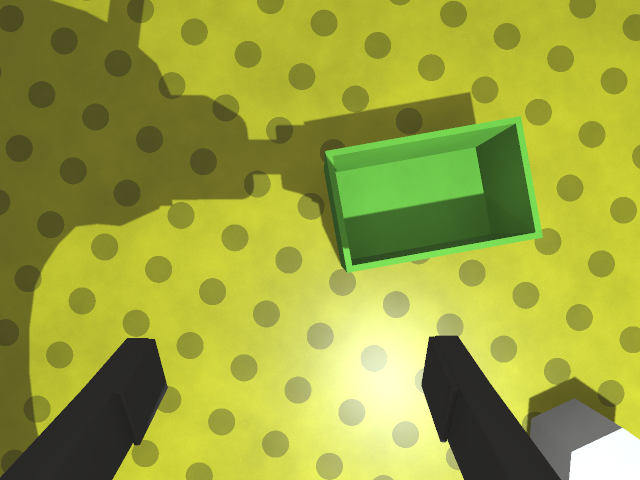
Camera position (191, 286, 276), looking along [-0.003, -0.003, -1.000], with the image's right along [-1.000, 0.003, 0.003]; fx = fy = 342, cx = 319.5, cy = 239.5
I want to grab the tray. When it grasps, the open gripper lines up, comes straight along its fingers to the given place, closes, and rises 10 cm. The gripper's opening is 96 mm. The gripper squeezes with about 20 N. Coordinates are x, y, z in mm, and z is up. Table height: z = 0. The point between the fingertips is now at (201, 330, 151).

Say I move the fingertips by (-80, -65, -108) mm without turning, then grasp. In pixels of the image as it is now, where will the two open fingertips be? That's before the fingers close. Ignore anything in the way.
(352, 211) and (492, 210)

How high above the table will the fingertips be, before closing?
43 mm

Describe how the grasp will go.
A finger hits the tray on the way in.
